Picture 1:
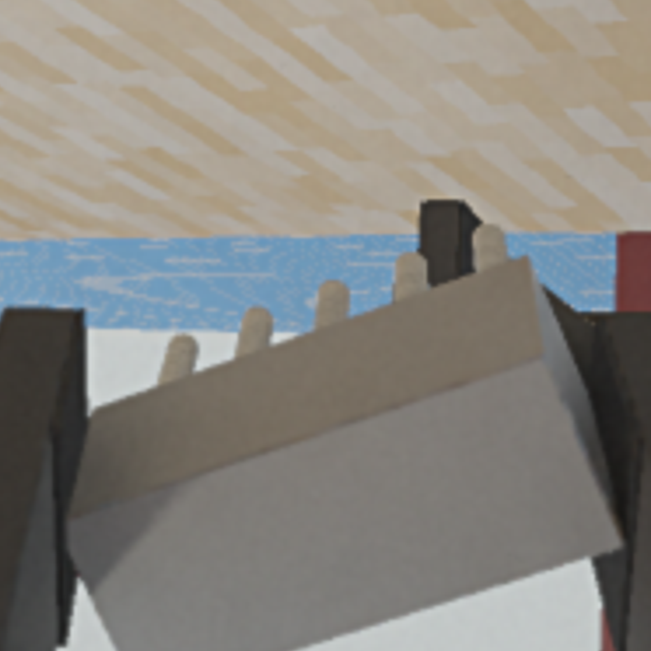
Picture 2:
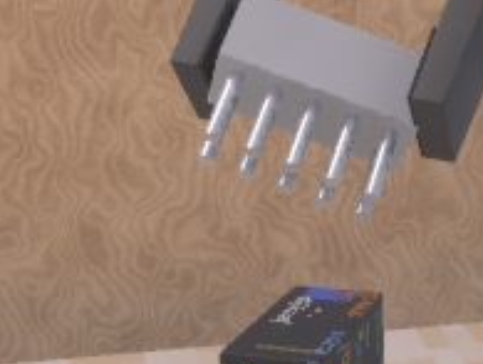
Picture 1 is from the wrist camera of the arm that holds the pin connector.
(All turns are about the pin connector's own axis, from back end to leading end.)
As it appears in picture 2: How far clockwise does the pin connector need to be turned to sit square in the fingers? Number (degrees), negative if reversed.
-24
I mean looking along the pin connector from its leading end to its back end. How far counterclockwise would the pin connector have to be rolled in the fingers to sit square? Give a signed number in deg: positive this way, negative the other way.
24
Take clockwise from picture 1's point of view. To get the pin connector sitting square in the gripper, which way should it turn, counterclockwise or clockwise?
Clockwise
